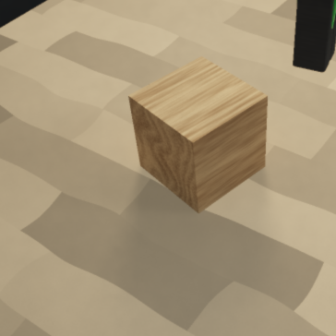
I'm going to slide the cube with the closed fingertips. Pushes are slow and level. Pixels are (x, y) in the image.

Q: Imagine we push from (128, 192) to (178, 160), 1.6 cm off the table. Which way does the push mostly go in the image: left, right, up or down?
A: right

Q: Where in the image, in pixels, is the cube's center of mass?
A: (200, 132)

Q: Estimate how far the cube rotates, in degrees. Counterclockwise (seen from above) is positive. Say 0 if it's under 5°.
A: 0
